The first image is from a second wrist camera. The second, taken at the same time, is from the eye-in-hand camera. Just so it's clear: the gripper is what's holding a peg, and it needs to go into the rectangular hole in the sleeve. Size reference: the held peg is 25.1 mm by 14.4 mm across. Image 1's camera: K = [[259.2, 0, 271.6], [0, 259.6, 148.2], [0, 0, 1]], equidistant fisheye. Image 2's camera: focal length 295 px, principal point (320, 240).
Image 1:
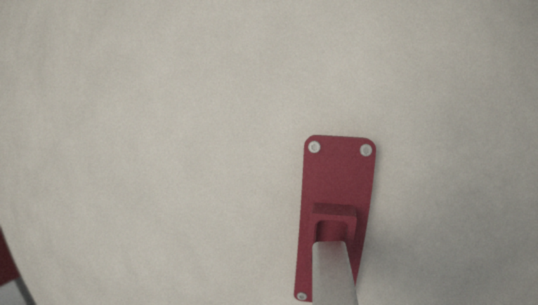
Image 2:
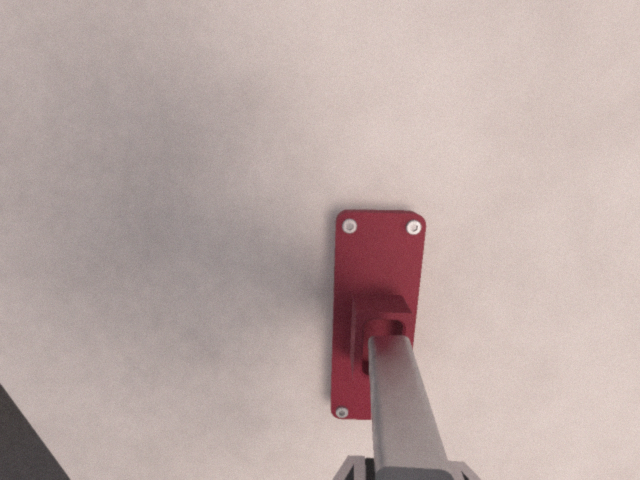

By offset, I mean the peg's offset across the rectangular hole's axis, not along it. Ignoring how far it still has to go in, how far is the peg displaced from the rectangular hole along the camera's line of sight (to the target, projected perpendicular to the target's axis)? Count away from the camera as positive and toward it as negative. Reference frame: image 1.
+2 mm
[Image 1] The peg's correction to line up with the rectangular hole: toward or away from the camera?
Toward
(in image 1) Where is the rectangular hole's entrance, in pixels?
(329, 245)
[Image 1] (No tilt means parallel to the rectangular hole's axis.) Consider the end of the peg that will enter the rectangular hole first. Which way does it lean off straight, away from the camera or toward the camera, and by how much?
Toward the camera, 4°
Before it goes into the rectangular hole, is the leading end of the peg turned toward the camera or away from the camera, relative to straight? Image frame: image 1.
toward
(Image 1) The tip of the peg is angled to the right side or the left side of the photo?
It is angled to the left side.
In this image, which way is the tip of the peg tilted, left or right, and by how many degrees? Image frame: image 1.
Left, 6 degrees
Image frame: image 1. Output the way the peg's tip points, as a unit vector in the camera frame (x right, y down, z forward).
[0.13, -0.20, 0.97]
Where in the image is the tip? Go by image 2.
(389, 368)
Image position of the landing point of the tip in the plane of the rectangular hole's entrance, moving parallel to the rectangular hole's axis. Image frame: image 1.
(329, 249)
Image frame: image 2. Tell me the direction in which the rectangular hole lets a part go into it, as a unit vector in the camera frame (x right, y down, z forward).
[0.02, -0.26, 0.97]
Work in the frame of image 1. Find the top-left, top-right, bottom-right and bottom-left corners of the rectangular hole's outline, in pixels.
(317, 220), (348, 223), (341, 268), (312, 265)
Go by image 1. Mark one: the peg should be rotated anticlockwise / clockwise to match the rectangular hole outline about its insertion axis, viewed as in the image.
clockwise
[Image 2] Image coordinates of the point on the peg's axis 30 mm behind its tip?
(401, 440)
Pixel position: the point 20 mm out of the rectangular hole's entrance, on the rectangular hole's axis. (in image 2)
(393, 386)
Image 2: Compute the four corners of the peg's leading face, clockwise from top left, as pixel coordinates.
(367, 335), (410, 335), (411, 399), (370, 398)
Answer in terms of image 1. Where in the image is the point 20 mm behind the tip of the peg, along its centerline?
(331, 294)
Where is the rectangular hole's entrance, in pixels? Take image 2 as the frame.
(382, 349)
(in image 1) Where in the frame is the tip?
(328, 264)
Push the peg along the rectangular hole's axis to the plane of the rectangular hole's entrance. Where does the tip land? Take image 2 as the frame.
(382, 344)
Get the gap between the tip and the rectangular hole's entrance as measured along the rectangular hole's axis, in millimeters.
14 mm
